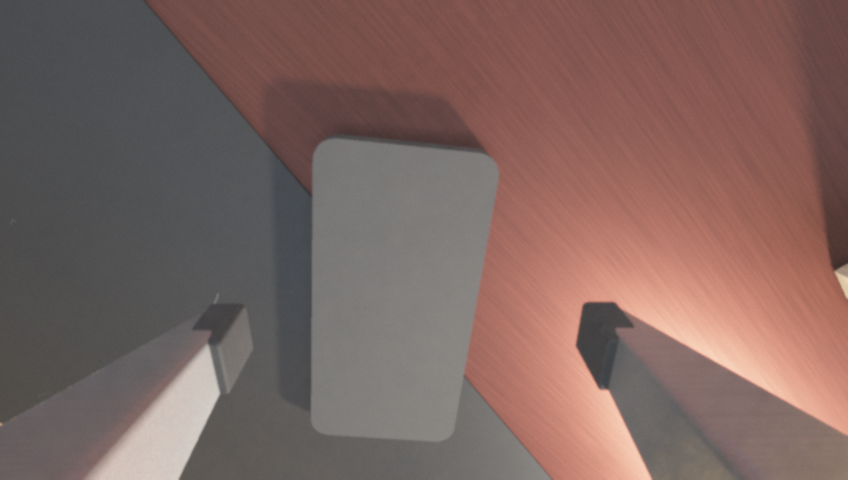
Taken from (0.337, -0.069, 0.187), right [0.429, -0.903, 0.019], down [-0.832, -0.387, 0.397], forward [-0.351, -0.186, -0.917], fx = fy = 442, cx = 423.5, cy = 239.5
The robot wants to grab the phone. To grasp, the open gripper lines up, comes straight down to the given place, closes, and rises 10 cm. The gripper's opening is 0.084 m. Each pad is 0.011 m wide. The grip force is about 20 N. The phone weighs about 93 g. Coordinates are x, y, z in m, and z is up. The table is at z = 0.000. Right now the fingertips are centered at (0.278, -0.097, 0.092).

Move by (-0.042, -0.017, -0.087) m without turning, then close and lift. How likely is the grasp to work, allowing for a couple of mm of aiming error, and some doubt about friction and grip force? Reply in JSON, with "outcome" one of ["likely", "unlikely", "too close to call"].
{"outcome": "unlikely"}

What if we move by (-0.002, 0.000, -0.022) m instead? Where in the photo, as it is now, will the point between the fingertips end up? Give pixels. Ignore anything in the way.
(412, 288)

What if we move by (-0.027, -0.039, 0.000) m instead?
(497, 442)

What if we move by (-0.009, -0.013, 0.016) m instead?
(447, 411)

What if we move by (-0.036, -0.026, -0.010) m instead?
(442, 424)
